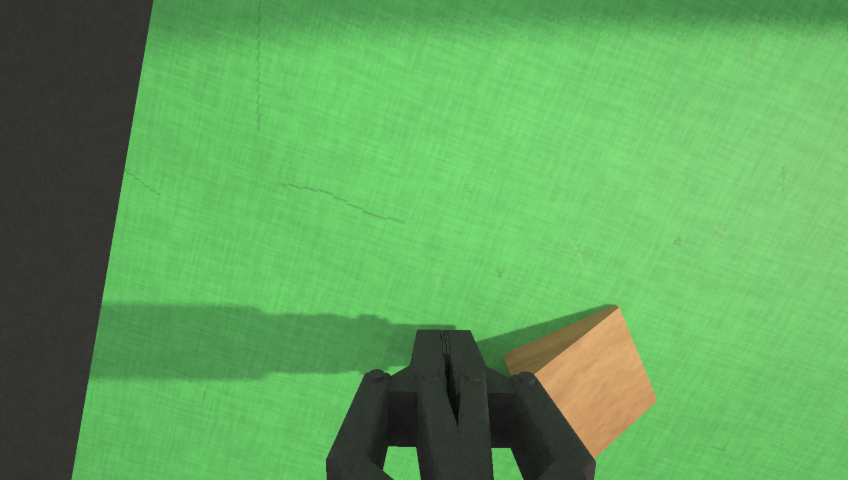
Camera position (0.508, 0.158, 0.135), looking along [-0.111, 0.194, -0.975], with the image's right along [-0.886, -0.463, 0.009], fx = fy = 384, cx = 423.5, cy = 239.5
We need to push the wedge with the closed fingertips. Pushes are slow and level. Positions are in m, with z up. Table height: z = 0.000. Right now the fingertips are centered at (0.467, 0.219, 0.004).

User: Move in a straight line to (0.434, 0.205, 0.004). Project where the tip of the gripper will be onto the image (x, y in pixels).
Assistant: (535, 357)

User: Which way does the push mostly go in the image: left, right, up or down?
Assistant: right

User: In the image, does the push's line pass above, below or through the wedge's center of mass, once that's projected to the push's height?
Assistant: Above it

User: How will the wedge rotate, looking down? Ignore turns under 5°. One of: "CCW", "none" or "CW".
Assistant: CW
